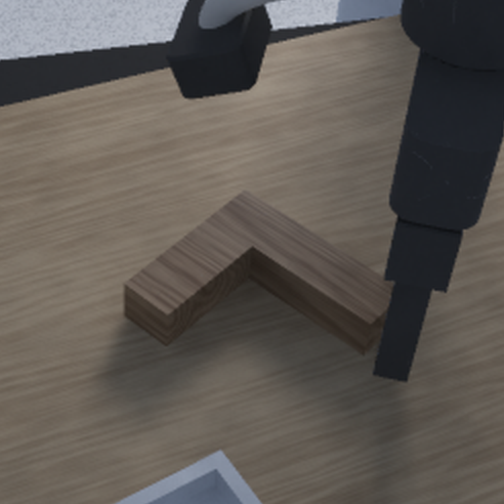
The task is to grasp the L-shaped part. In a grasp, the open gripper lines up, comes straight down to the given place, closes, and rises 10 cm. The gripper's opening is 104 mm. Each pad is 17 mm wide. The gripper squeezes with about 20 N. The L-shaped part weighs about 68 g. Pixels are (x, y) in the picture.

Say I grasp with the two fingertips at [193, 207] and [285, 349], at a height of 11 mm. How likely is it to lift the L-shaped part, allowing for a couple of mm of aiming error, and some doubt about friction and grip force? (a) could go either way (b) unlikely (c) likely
c
